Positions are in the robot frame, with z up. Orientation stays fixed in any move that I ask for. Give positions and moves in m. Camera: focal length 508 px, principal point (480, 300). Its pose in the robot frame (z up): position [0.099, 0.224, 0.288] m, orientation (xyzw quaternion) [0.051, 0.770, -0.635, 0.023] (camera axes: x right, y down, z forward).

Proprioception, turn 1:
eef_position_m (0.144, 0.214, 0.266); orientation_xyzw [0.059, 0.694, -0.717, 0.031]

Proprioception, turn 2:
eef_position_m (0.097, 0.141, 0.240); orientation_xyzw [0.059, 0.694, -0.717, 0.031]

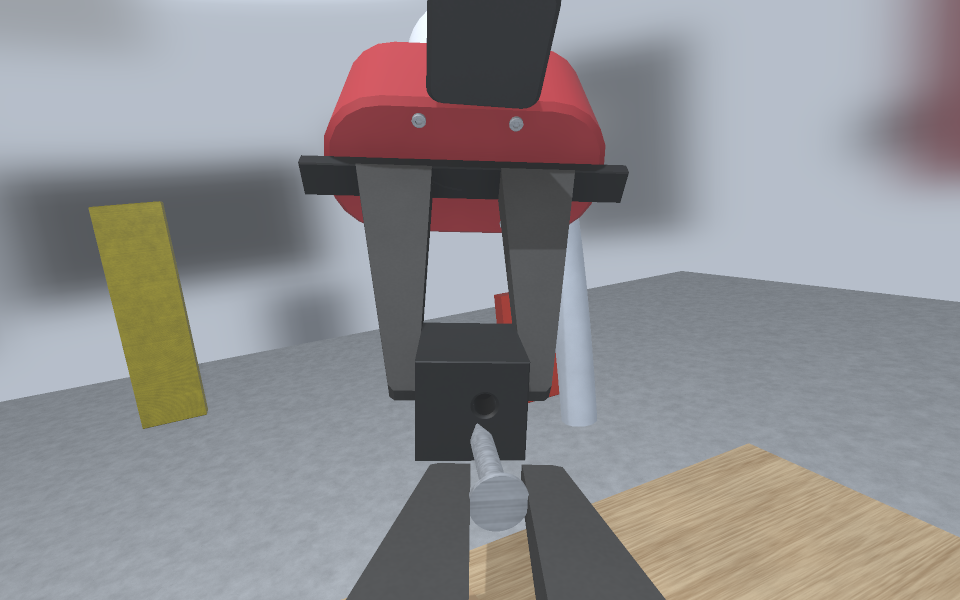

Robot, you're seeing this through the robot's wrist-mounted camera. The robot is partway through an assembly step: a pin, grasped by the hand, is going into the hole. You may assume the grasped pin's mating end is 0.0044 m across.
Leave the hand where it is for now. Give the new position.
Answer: (0.097, 0.141, 0.240)

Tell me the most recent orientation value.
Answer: [0.059, 0.694, -0.717, 0.031]

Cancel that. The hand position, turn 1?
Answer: (0.144, 0.214, 0.266)

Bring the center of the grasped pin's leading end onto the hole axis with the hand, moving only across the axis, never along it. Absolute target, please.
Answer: (0.095, 0.141, 0.240)
